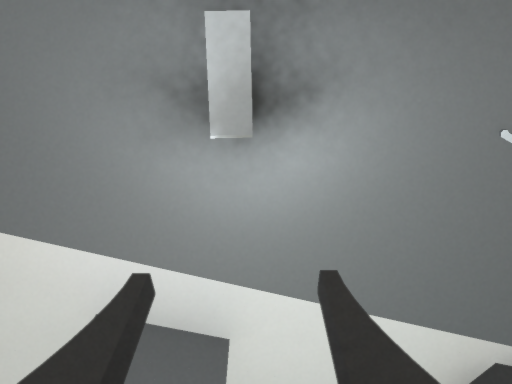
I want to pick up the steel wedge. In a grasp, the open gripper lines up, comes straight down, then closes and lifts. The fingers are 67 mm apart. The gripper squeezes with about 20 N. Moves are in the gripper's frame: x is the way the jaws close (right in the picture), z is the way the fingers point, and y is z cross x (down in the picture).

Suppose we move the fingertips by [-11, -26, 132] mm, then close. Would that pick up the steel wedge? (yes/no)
no

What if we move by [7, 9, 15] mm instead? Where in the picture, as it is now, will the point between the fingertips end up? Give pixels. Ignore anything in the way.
[253, 270]

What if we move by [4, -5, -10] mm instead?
[244, 293]

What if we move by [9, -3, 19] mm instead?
[257, 244]

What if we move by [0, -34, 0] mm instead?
[228, 210]

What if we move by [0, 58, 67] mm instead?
[245, 267]

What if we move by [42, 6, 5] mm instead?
[334, 279]

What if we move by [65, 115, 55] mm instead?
[333, 332]

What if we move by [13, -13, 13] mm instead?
[267, 234]
